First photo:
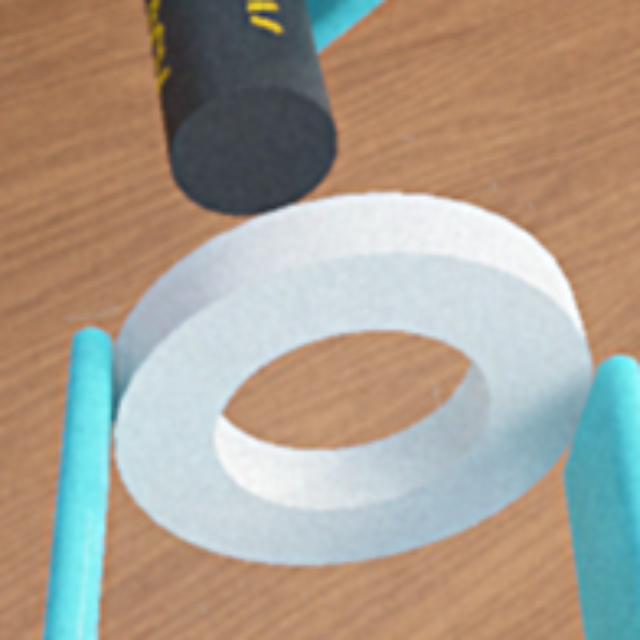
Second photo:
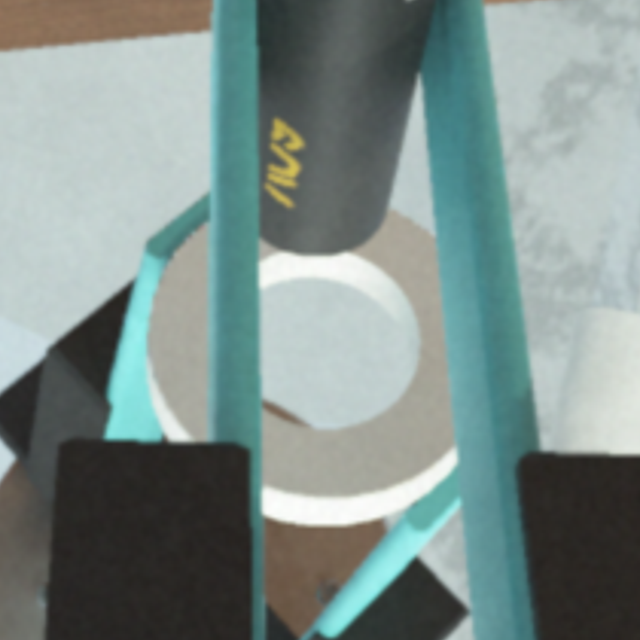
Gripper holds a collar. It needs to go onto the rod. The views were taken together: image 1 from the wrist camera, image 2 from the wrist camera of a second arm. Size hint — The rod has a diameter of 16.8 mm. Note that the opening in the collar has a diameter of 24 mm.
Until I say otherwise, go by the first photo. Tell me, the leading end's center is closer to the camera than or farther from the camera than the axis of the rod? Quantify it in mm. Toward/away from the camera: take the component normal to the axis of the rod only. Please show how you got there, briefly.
The first photo: leading end at (340, 365), rod at (253, 154)
The second photo: leading end at (319, 334), rod at (311, 190)
Let g be the gap along the axis, d the offset away from the first photo's camera, and s the offset to the right in the first photo
s ≈ 3.8 mm
In the first photo it looks 19.8 mm out along the axis: 0.67 g + 0.74 d - 0.01 s = 19.8
In the second photo it looks 16.8 mm out along the axis: 0.55 g - 0.54 d + 0.64 s = 16.8
Solving: g = 27.8 mm, d = 1.7 mm
Answer: Farther, 1.7 mm

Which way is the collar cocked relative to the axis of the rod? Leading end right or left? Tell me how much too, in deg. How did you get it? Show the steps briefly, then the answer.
Leading end at (340, 365)
10 mm back along its center line: (359, 452)
If it were straight, that would be at (359, 452)
The difference has a component of 0.0 px left
At about 11.77 px/mm, that's 0.0 / 11.77 = 0.0 mm
Its rear end leans asin(0.0 / 10) = 0° that way
Answer: 0°
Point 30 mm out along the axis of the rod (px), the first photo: (299, 382)
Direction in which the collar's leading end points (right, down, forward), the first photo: [-0.10, -0.78, 0.62]
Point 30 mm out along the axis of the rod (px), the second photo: (290, 324)
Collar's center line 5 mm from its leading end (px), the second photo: (316, 354)
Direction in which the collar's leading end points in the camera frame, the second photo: [0.03, -0.62, -0.78]
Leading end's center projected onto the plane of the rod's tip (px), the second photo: (343, 211)
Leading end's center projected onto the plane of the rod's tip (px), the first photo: (294, 157)
